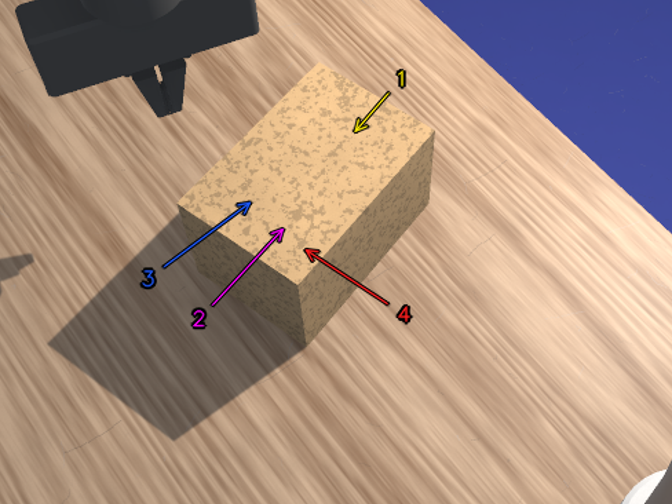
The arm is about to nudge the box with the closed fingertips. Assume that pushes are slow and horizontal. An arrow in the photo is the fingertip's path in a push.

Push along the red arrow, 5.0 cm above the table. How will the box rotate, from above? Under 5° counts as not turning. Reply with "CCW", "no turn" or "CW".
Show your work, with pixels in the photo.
The push goes from (387, 303) to (306, 250).
In the photo, it goes mostly left.
The center of mass is at (312, 203). Projected to the push's height, it's at (312, 196).
The push's line passes below the center of mass.
Pushing left, below the center of mass, turns it clockwise.
Answer: CW
